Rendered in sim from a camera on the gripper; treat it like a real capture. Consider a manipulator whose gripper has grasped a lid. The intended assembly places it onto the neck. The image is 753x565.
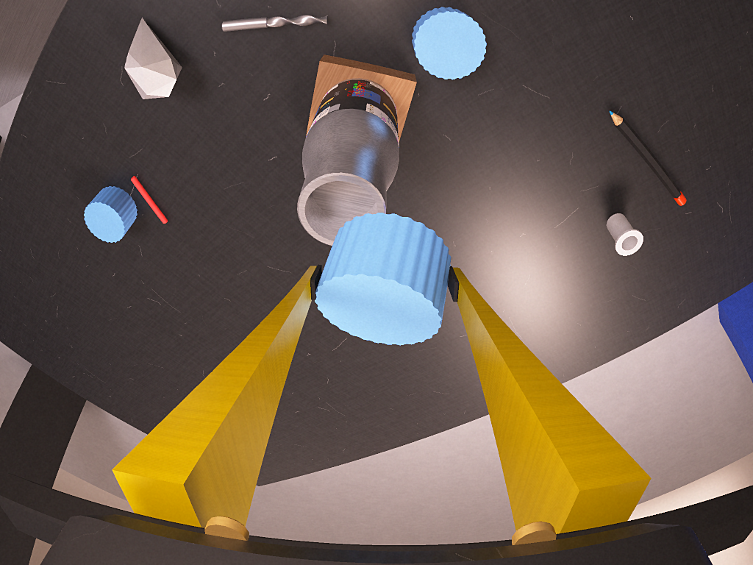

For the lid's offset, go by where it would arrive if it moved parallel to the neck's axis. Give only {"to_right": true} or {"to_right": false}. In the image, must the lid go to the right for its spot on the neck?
{"to_right": false}

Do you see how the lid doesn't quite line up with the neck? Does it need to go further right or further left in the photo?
It needs to go further left.

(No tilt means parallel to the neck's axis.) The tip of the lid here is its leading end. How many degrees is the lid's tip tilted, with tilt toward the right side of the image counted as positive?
10.5°

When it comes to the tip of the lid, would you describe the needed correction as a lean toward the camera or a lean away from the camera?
Away

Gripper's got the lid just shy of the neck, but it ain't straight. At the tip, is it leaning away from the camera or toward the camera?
Toward
